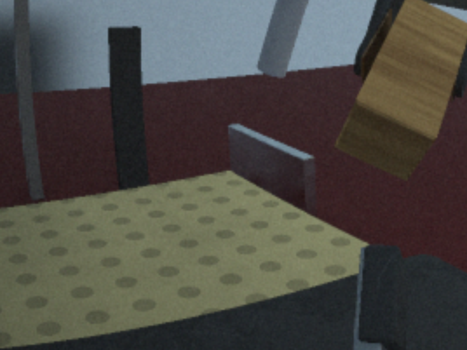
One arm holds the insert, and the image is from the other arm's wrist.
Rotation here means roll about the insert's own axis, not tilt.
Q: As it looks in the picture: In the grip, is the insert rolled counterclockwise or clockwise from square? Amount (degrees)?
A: Clockwise, 19.5 degrees
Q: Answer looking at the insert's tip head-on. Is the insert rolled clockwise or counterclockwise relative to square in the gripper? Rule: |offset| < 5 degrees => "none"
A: Clockwise
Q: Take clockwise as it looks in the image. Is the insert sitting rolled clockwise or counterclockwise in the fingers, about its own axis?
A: Clockwise
